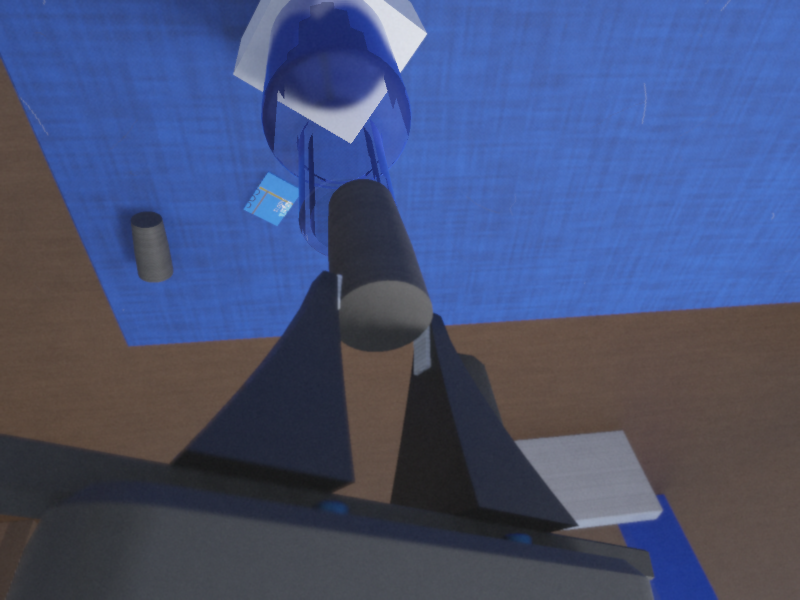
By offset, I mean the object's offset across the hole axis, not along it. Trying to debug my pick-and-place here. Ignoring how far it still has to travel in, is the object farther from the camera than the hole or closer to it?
Closer
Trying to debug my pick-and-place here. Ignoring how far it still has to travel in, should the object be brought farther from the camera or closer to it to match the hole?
Farther
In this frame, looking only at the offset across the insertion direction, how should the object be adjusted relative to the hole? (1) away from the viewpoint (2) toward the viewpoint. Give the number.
1
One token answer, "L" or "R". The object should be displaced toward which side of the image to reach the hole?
L
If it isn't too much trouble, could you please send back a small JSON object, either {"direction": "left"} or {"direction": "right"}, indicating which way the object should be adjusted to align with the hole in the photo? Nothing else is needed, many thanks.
{"direction": "left"}
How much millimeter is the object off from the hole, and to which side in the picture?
3.8 mm to the right
